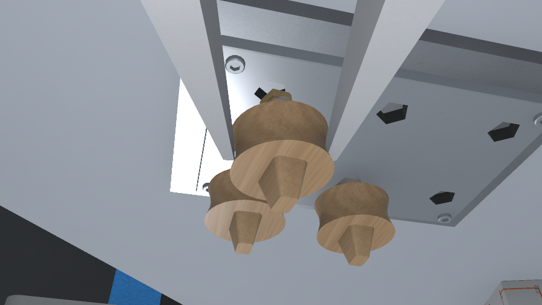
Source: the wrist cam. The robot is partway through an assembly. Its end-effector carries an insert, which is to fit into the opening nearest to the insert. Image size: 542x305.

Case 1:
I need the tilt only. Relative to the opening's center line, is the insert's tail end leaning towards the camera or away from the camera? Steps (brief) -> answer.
If it were straight, the insert would be seen about 43° from end-on
It's seen about 46° from end-on
Its tail end leans 46 - 43 = 3° away from the camera, so its tip points towards the camera
=> away
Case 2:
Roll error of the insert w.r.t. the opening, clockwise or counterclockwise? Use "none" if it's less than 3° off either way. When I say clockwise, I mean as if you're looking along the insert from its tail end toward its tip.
clockwise
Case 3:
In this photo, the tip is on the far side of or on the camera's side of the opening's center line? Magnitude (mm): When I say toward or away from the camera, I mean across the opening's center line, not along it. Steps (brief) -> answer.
Tip at [276, 98], opening at [271, 92]
Gap along the axis ≈ 2.2 mm
Pushed straight in, it lands at [276, 93]
Its miss has a component of 0.9 px away from the camera
Scale that way ≈ 2.22 px/mm
Offset = 0.9 / 2.22 = 0.4 mm
=> 0.4 mm to the far side
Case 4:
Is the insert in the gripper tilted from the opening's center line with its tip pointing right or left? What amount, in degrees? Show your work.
Tip at [276, 98]
30 mm back along its center line: [282, 172]
If it were straight, that would be at [277, 170]
The difference has a component of 4.9 px right
At about 3.47 px/mm, that's 4.9 / 3.47 = 1.4 mm
Its tail end leans asin(1.4 / 30) = 3° that way, so its tip points left
=> 3° left
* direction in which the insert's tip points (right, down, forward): [-0.05, -0.79, 0.61]
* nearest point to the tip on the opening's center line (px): [271, 97]
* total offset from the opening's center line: 1.8 mm
